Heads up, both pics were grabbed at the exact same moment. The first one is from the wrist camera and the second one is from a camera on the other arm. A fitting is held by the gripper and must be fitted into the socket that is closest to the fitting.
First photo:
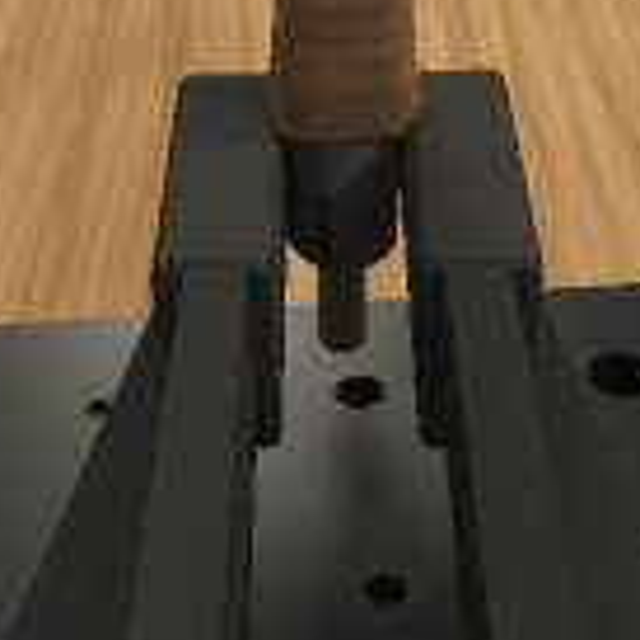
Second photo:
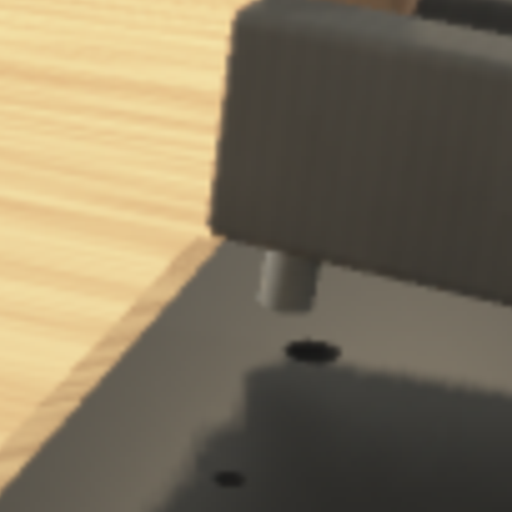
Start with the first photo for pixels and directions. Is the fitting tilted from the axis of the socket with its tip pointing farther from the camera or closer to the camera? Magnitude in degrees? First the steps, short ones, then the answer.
Tip at [342, 338]
30 mm back along its center line: [342, 62]
If it were straight, that would be at [326, 49]
The difference has a component of 12.5 px closer to the camera
At about 5.2 px/mm, that's 12.5 / 5.2 = 2.4 mm
Its top leans asin(2.4 / 30) = 5° that way, so its tip points farther from the camera
Answer: Farther, 5°

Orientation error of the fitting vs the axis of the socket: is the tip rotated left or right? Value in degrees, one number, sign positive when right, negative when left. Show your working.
Tip at [342, 338]
30 mm back along its center line: [342, 62]
If it were straight, that would be at [326, 49]
The difference has a component of 16.0 px right
At about 11.43 px/mm, that's 16.0 / 11.43 = 1.4 mm
Its top leans asin(1.4 / 30) = 3° that way, so its tip points left
Answer: -3

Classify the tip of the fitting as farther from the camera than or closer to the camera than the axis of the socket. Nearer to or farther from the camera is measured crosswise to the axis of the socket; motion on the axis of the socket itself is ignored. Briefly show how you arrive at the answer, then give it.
The first photo: tip at [342, 338], socket at [359, 391]
The second photo: tip at [285, 304], socket at [312, 351]
Let g be the gap along the axis, d the offset away from the first photo's camera, and s the offset to the right in the first photo
s ≈ -1.4 mm
In the first photo it looks 4.8 mm out along the axis: 0.79 g + 0.61 d = 4.8
In the second photo it looks -2.6 mm across the axis (right is positive): -0.97 d + 0.25 s = -2.6
Solving: g = 4.3 mm, d = 2.3 mm
Answer: Farther

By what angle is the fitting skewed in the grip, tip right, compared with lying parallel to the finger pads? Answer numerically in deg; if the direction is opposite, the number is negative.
-1

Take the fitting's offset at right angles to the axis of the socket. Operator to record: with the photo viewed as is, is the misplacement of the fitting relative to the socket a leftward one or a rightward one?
Leftward

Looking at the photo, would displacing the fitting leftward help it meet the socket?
No
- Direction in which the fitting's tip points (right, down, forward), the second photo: [-0.14, 0.95, 0.28]
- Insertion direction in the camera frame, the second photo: [-0.05, 0.96, 0.29]
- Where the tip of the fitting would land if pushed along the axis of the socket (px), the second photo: [281, 352]
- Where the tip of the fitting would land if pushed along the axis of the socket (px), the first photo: [344, 376]

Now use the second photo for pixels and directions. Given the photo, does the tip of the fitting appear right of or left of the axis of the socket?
Left

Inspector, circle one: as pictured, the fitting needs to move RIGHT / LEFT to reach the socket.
Right
